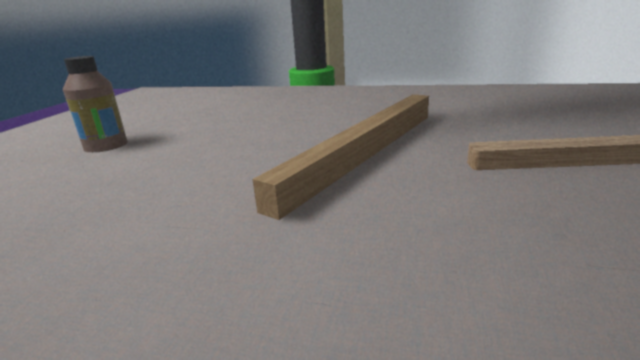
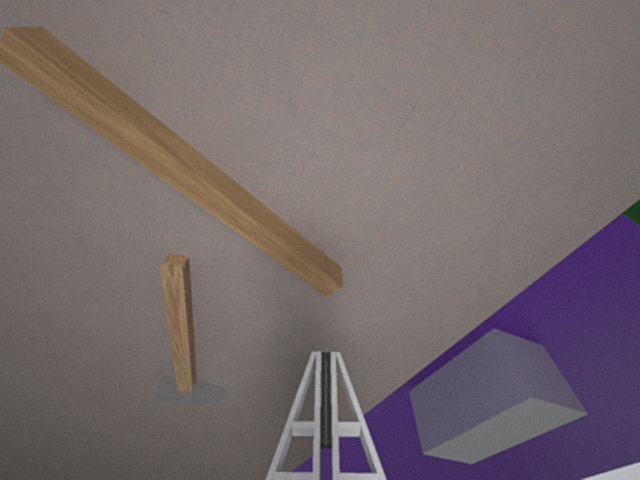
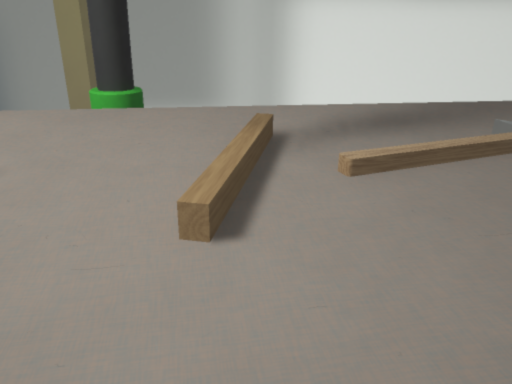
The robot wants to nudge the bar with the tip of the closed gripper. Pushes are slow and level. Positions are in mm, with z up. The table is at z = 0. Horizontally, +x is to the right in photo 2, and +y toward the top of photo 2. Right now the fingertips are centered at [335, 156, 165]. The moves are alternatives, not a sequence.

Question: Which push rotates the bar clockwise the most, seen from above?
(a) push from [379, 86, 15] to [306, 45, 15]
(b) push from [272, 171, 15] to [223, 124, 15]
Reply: (a)

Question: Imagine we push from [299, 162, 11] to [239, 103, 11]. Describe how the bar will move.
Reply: It slides, and turns clockwise by about 20° (seen from above).

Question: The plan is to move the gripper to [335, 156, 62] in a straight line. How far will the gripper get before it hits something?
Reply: All the way

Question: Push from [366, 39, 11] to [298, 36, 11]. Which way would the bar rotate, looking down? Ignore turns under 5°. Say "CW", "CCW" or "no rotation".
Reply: CW

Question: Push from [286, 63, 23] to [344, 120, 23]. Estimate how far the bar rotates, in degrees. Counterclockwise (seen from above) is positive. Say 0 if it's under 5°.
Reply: 25

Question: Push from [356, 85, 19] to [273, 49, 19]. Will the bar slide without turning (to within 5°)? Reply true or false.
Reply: false

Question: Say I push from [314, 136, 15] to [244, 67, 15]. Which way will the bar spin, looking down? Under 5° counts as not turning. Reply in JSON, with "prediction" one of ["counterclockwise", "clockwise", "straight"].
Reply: {"prediction": "clockwise"}

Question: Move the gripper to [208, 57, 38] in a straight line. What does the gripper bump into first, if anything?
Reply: Nothing
